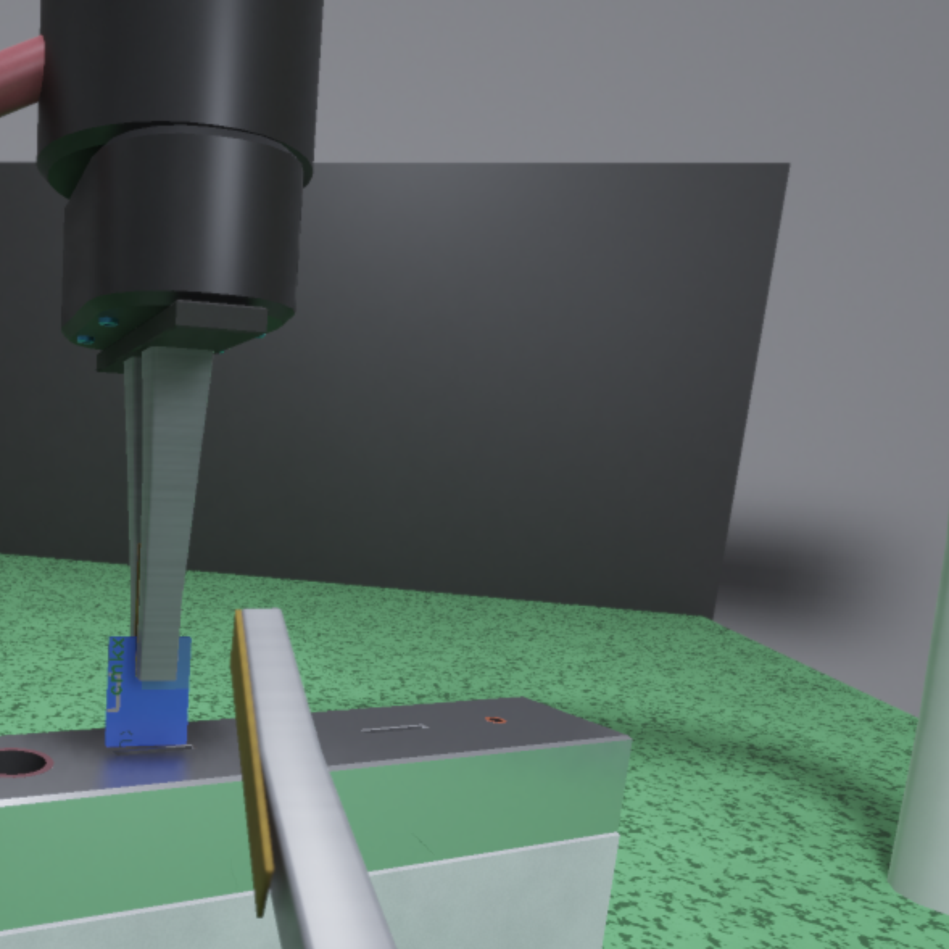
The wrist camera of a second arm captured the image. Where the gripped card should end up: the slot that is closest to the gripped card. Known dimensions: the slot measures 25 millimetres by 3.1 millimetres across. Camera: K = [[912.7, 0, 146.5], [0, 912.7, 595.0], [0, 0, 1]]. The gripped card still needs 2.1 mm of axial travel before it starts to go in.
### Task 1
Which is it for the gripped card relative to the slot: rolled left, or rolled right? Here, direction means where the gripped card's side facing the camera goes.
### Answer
left

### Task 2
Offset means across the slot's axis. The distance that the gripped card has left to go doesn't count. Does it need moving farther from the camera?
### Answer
Yes.

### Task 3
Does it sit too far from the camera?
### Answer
No.

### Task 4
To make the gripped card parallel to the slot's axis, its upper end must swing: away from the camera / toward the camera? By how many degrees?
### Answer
toward, 3°
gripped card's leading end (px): (145, 744)
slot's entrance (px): (155, 749)
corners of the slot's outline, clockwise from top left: (114, 751), (191, 744), (196, 748), (118, 754)
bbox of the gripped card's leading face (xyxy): [104, 742, 186, 747]
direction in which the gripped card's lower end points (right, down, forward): [-0.04, 0.99, 0.13]
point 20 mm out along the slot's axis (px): (160, 684)
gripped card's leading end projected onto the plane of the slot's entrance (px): (145, 751)
